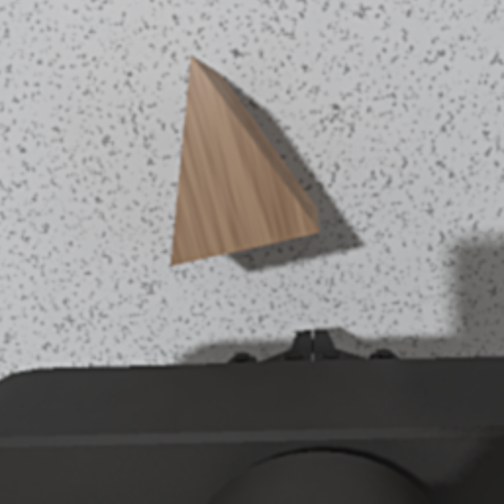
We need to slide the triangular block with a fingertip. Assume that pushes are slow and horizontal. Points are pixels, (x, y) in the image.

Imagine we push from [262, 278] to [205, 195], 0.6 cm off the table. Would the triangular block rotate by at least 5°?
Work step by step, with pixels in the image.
In the image, it goes mostly up.
The center of mass is at [238, 180]. Projected to the push's height, it's at [244, 175].
The push's line passes left of the center of mass.
Pushing up, left of the center of mass, turns it clockwise.
Answer: Yes
